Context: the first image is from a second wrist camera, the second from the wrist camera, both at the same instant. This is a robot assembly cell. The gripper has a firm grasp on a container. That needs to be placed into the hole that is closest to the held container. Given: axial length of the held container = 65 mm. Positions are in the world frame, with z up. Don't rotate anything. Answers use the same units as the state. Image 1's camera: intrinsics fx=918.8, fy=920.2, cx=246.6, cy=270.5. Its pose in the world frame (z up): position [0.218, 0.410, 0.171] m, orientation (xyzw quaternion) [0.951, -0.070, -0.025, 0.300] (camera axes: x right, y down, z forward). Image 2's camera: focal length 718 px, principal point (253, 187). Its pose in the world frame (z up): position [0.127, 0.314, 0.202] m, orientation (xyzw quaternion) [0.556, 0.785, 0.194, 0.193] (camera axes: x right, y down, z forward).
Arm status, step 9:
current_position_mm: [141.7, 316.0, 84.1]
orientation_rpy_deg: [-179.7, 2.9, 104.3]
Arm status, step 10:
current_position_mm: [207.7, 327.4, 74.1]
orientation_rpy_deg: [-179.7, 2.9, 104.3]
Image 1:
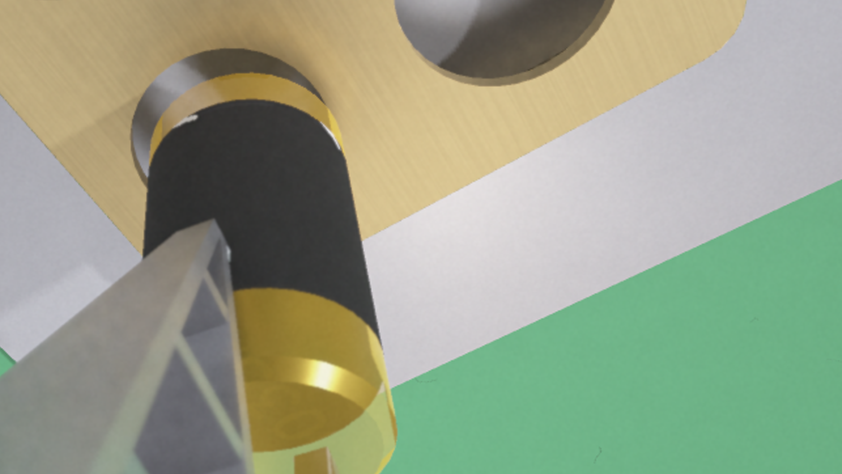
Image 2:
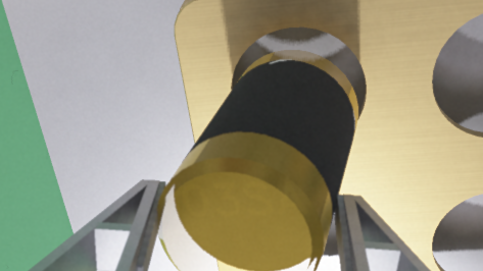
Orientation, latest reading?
[-179.7, 2.9, 104.3]

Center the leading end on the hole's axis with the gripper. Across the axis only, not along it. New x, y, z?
[205.0, 326.9, 74.1]
